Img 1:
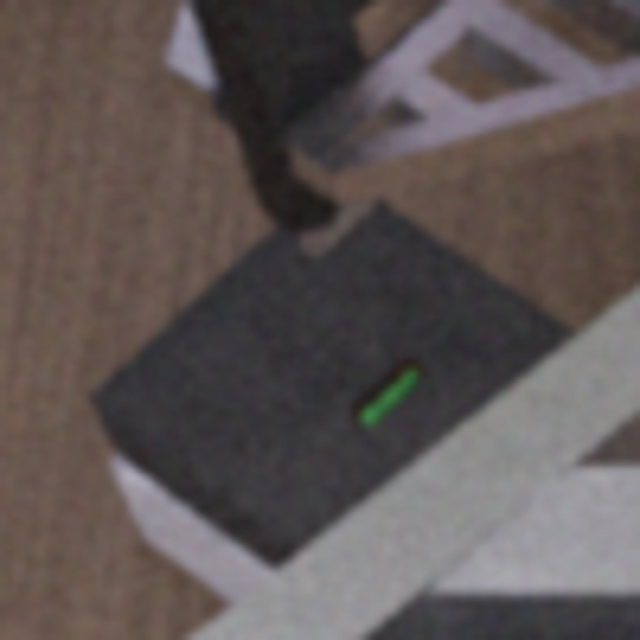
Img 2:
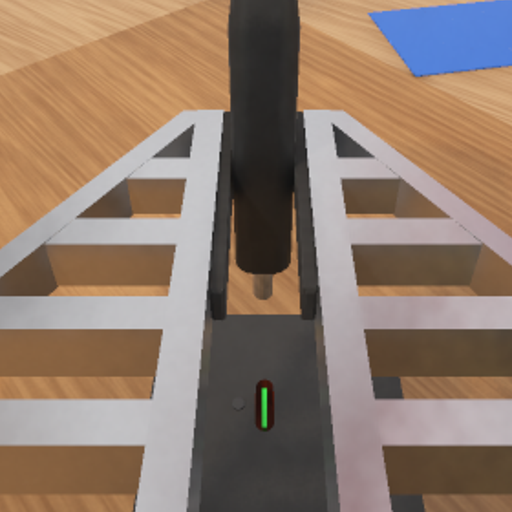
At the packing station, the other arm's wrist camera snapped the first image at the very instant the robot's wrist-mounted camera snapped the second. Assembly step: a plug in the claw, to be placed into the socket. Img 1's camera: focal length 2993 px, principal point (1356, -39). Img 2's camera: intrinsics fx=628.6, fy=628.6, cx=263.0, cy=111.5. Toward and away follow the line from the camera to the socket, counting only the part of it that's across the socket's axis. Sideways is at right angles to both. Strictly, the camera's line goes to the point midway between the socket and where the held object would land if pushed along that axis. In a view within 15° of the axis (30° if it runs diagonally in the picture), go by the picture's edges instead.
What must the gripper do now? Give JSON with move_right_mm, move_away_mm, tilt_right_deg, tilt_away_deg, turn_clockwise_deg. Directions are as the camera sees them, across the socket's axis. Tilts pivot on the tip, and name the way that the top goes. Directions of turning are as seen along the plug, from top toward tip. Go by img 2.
{"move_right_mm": 0.2, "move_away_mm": 0.0, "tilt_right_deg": 0, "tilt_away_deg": -1, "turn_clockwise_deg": 0}
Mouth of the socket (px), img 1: (387, 392)
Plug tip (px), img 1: (340, 223)
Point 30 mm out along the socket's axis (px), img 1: (341, 233)
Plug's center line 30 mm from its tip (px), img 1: (280, 33)
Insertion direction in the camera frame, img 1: [-0.11, 0.61, 0.79]
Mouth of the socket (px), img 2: (264, 404)
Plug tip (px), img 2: (263, 276)
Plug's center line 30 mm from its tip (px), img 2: (263, 89)
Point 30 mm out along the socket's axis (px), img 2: (264, 285)
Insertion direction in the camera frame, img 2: [0.00, 0.81, 0.58]
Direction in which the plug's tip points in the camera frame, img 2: [0.00, 0.82, 0.57]
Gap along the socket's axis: 31.9 mm
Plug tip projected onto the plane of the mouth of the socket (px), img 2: (263, 404)
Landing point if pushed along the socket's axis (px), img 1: (389, 394)
